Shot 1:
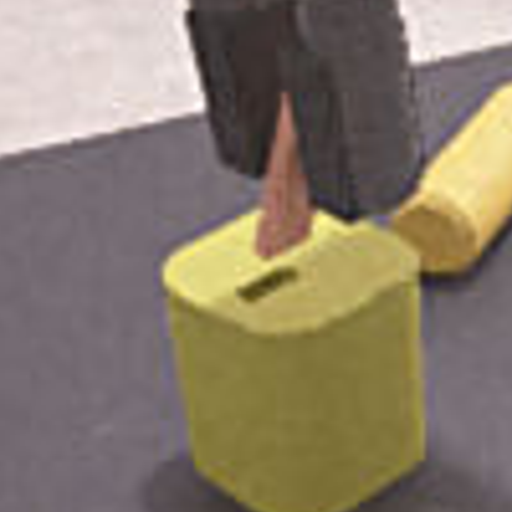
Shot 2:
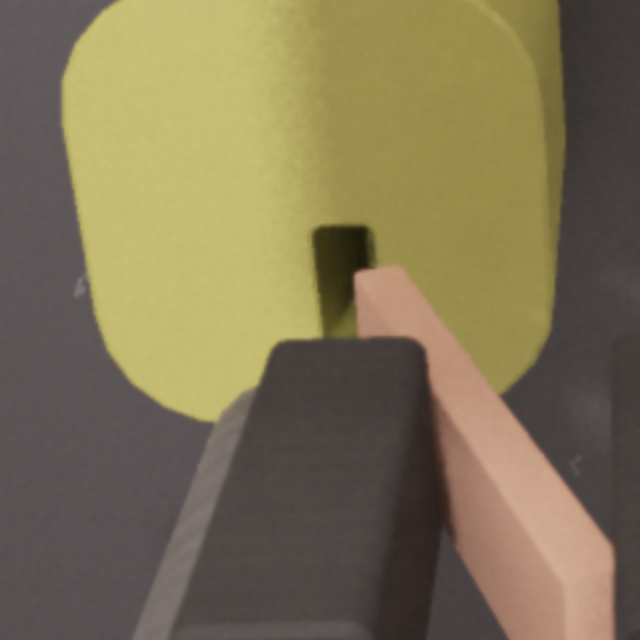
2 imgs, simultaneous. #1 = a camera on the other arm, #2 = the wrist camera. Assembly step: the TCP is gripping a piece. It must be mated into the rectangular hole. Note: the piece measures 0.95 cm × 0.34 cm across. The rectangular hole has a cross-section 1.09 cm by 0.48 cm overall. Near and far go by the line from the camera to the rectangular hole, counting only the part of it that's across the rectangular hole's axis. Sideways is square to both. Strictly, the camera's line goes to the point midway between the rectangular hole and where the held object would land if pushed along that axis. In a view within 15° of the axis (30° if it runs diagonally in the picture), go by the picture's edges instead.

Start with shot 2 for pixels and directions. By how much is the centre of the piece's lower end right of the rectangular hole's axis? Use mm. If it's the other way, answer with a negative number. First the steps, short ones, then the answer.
Tip at (382, 329), rectangular hole at (348, 292)
Gap along the axis ≈ 8.3 mm
Pushed straight in, it lands at (397, 282)
Its miss has a component of 43.1 px right
Scale that way ≈ 13.09 px/mm
Offset = 43.1 / 13.09 = 3.3 mm
So: 3.3

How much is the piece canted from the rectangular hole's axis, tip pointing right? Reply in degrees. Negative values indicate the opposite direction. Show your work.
Tip at (382, 329)
30 mm back along its center line: (525, 545)
If it were straight, that would be at (304, 574)
The difference has a component of 200.3 px right
At about 18.44 px/mm, that's 200.3 / 18.44 = 10.9 mm
Its tail end leans asin(10.9 / 30) = 21° that way, so its tip points left
So: -21

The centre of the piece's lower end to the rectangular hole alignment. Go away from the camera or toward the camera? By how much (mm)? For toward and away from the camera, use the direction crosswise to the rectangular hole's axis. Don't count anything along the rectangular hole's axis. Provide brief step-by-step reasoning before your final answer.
Shot 2: tip at (382, 329), rectangular hole at (348, 292)
Shot 1: tip at (281, 244), rectangular hole at (267, 282)
Let g be the gap along the axis, d the offset away from shot 2's camera, and s the offset to the right in shot 2
s ≈ 3.3 mm
In shot 2 it looks 1.7 mm out along the axis: 0.44 g + 0.9 d - 0.03 s = 1.7
In shot 1 it looks 5.7 mm out along the axis: 0.86 g - 0.13 d - 0.5 s = 5.7
Solving: g = 8.2 mm, d = -2.0 mm
So: 2.0 mm away

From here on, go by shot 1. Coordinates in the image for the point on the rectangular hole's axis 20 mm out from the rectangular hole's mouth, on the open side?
(254, 170)

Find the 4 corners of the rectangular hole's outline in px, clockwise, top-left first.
(232, 291), (282, 264), (301, 274), (251, 301)

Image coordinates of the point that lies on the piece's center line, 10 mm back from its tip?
(291, 199)

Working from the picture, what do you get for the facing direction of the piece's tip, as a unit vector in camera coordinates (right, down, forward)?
[-0.20, 0.55, 0.81]

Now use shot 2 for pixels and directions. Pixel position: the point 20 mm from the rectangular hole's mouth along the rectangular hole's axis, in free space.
(299, 419)

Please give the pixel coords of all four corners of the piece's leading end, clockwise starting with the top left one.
(353, 272), (401, 264), (409, 383), (363, 393)

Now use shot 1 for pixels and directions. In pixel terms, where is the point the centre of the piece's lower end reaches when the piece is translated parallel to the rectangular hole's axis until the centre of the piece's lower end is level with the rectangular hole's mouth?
(286, 289)
